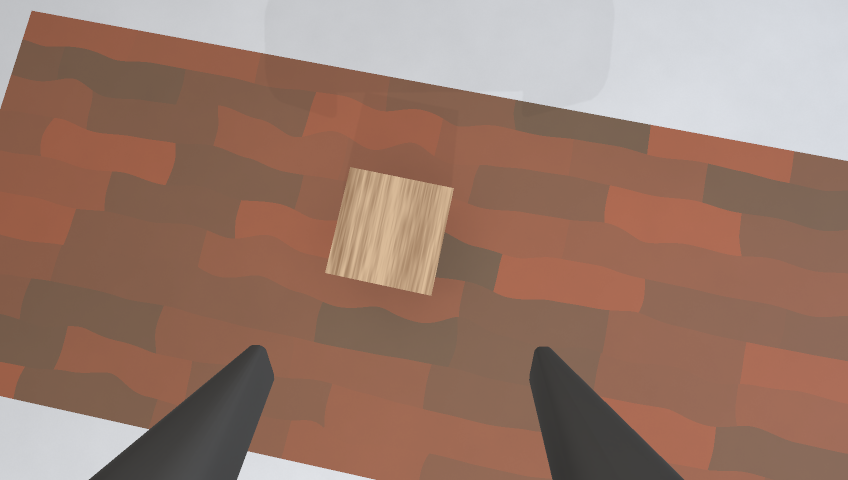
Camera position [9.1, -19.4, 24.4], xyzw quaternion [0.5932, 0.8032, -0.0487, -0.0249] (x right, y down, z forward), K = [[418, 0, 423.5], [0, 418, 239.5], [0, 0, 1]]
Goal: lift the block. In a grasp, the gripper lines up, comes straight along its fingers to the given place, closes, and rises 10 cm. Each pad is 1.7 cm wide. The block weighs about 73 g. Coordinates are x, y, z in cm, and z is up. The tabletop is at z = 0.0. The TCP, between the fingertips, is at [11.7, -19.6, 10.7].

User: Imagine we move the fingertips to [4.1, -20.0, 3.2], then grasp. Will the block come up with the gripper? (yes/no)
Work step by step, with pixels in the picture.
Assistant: Open fingertips: [366, 188] and [528, 188]
Their height above the table: 3.2 cm
Way in: a finger hits the block at [358, 226].
Answer: no
